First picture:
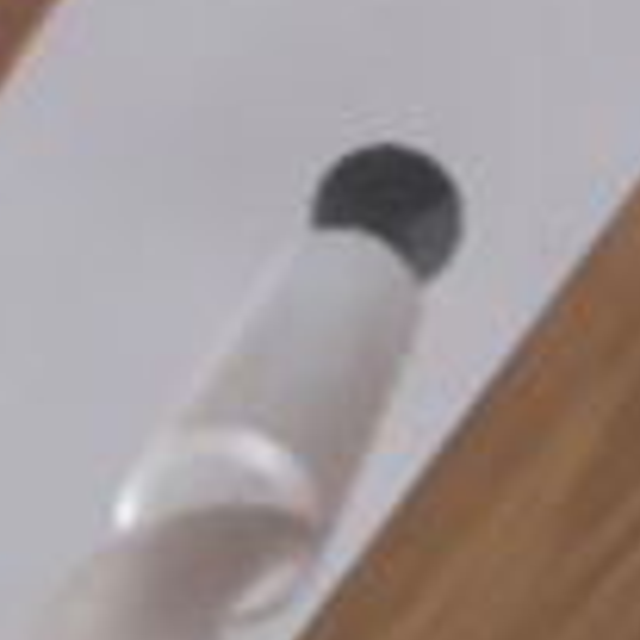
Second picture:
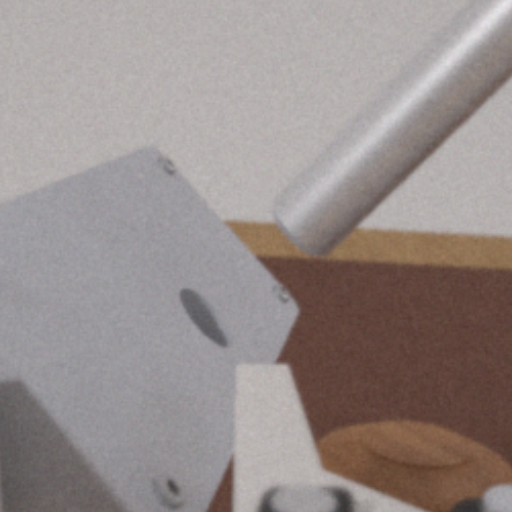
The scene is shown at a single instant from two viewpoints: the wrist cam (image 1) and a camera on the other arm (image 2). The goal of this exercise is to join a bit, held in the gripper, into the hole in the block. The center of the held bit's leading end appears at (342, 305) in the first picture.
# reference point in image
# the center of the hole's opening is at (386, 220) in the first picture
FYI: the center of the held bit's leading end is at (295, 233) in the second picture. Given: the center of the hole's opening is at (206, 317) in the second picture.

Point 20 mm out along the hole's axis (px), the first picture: (377, 282)
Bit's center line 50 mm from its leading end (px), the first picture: (221, 528)
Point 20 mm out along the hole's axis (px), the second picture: (298, 238)
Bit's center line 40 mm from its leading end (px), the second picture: (495, 33)
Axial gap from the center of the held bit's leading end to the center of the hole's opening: 20.8 mm
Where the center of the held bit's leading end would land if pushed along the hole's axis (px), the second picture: (198, 317)
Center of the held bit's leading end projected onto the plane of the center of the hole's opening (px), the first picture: (355, 239)
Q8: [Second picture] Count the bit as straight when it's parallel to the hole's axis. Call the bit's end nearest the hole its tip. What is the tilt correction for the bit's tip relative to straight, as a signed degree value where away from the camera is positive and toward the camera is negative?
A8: -3°
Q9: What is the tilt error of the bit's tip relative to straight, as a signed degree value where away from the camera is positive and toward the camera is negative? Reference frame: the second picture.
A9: +3°
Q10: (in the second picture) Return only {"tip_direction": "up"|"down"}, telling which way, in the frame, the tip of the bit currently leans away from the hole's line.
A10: {"tip_direction": "down"}
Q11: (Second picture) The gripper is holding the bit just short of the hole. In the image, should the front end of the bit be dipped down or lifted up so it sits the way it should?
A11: up
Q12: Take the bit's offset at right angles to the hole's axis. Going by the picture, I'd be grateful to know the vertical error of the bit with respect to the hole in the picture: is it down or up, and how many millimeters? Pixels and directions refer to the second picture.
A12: Up, 1.0 mm
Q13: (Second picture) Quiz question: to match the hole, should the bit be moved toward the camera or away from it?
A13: Away from it
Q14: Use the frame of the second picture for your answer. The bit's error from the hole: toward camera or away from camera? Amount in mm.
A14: Toward camera, 2.8 mm.
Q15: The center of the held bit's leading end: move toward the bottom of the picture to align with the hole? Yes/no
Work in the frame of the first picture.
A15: No
